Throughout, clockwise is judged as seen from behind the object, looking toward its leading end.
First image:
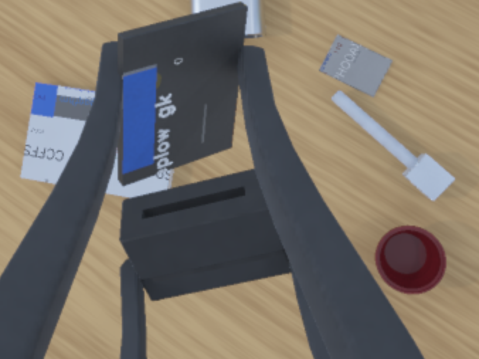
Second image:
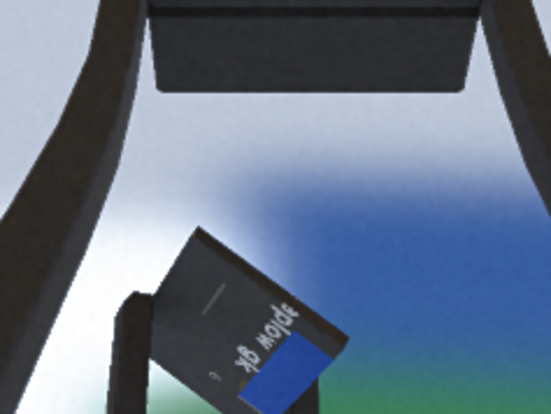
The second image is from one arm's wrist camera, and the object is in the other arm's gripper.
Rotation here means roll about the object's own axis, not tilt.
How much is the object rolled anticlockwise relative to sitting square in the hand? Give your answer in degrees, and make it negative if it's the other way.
29.8
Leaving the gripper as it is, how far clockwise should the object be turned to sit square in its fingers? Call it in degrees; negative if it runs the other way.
29.8
